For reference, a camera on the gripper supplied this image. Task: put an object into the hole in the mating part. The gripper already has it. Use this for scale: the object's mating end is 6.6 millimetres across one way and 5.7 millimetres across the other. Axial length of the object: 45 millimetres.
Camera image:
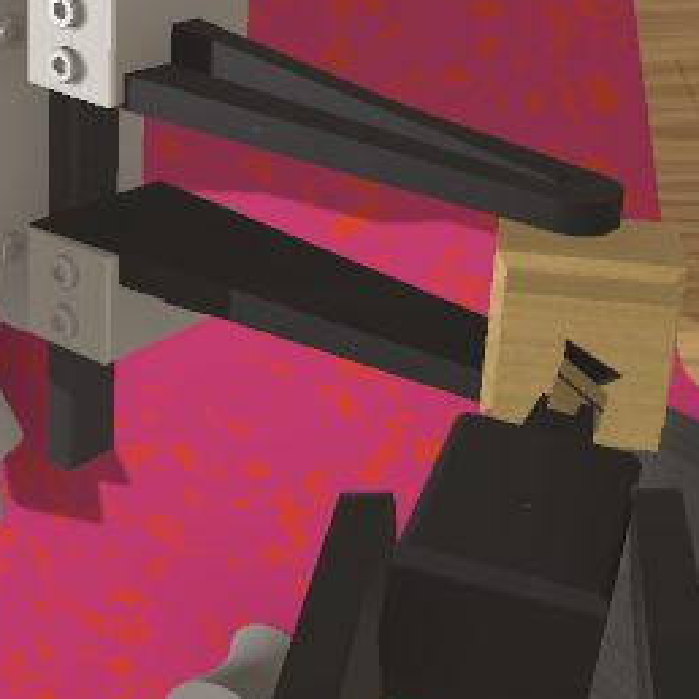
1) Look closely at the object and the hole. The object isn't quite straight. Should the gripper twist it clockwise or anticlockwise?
anticlockwise
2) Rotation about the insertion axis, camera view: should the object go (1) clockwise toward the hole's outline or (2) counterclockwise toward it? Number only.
2
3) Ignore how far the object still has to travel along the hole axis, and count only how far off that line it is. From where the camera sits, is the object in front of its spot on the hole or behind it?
in front
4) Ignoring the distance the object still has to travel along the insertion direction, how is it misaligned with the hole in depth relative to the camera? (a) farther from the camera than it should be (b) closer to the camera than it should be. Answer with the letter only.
b
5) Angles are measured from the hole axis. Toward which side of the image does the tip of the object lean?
Right
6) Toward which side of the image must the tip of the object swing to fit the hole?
Left
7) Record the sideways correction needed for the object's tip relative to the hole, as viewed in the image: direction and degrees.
Left, 10.3°
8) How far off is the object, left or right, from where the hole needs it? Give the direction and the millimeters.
0.9 mm left
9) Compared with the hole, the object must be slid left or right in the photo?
Right
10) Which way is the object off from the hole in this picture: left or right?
left
